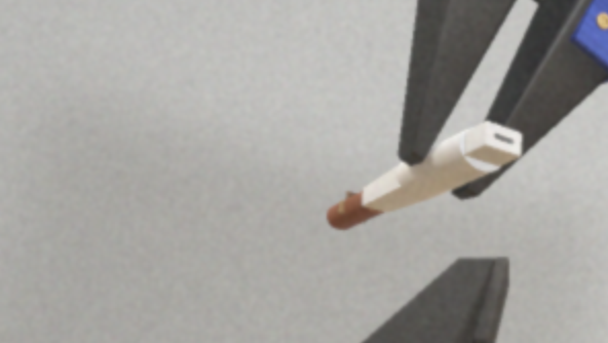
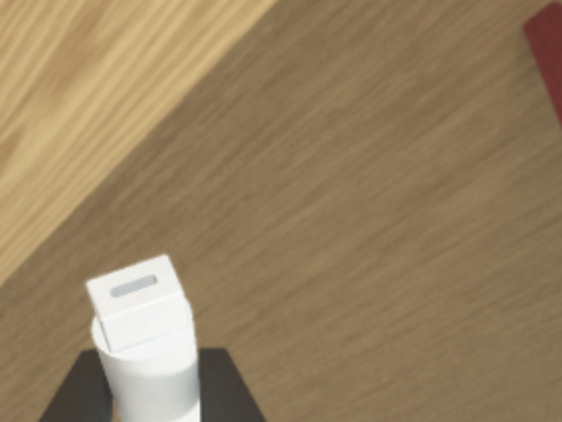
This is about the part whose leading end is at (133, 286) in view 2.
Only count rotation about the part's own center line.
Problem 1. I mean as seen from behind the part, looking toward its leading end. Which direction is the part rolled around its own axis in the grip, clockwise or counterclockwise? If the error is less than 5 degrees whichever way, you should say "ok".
clockwise

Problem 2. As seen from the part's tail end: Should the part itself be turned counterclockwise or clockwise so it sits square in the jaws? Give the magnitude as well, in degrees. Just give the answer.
counterclockwise, 20 degrees

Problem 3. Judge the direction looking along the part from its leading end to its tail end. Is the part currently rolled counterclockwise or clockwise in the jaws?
counterclockwise
